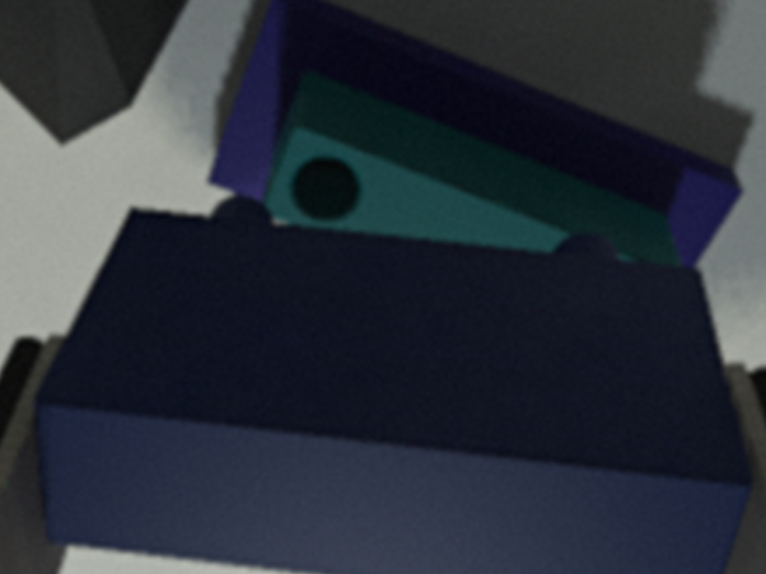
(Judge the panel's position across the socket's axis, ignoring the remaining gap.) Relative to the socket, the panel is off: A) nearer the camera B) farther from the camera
A

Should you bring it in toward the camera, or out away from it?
Out away from it

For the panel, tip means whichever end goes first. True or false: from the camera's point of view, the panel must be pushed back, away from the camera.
True

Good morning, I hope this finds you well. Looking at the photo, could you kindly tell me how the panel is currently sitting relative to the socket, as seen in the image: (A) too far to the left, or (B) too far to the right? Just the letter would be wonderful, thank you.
A

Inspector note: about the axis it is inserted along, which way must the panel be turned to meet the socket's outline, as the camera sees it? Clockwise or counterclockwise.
clockwise

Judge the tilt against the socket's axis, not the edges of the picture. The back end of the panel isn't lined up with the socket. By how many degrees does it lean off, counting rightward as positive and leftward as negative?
-2°

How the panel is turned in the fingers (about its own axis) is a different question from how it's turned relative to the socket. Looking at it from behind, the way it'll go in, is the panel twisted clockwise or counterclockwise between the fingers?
clockwise

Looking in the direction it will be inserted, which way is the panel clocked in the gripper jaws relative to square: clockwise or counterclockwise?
Clockwise
